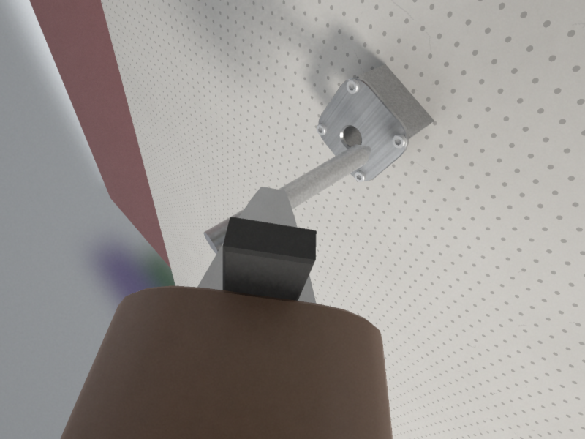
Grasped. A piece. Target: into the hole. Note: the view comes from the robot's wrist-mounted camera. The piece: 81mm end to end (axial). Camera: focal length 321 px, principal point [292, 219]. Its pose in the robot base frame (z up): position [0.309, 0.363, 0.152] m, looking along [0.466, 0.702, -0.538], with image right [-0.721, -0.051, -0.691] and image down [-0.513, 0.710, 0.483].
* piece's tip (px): [368, 149]
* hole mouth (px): [350, 138]
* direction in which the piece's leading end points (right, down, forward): [0.78, -0.50, 0.39]
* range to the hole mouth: 16.9 cm
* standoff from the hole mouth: 10.4 mm
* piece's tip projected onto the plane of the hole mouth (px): [380, 141]
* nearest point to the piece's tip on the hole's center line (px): [338, 145]
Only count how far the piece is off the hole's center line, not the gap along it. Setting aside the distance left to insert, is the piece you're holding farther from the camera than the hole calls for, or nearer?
Nearer
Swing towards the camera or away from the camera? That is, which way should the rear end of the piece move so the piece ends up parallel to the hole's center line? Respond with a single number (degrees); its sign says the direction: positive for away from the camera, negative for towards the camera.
-10.1
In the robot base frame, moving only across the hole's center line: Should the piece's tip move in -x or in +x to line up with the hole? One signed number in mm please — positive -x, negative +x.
-16.2
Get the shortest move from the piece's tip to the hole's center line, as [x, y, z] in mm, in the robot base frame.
[16.2, 5.5, 0.0]
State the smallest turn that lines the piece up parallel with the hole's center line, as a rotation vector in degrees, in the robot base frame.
[7, -7, 0]
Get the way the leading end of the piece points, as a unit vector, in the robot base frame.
[-0.13, -0.12, -0.98]
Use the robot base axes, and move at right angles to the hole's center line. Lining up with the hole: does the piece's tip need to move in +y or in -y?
+y
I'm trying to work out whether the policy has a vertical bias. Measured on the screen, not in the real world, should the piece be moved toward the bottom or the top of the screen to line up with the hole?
Top
